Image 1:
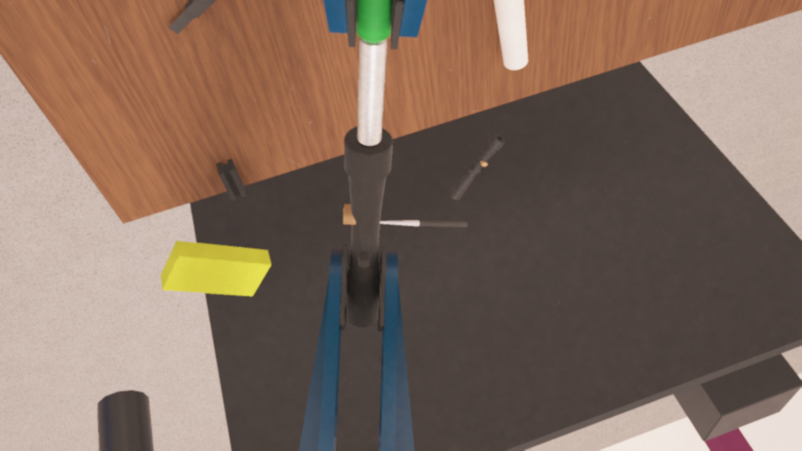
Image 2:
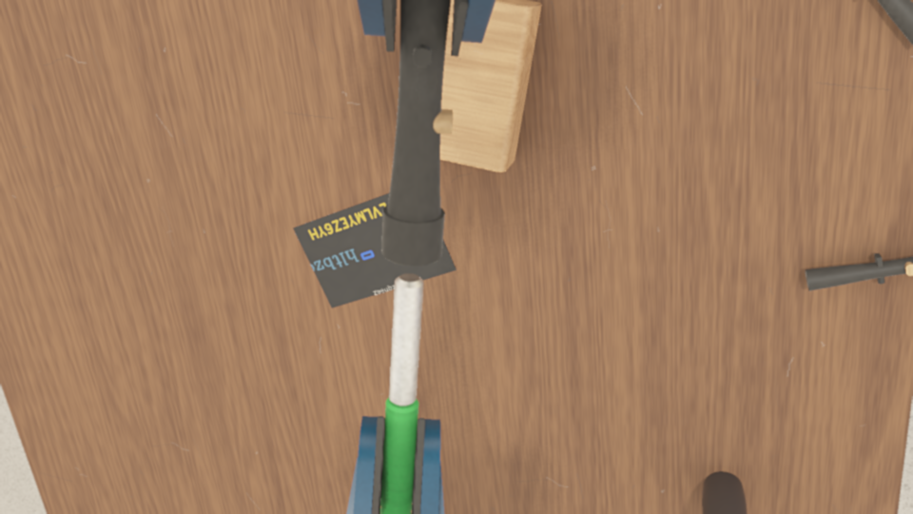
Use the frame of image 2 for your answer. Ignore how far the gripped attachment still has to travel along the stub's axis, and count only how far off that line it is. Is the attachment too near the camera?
No
